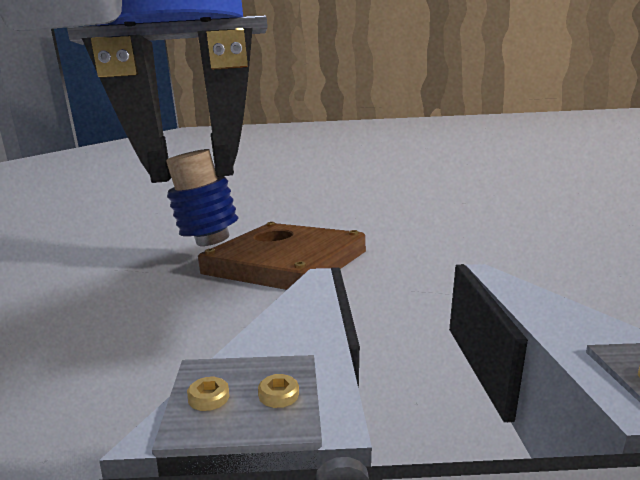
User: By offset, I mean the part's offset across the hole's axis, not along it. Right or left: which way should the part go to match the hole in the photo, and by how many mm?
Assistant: Right, 32.8 mm

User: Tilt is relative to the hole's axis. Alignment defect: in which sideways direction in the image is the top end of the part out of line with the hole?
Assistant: Left
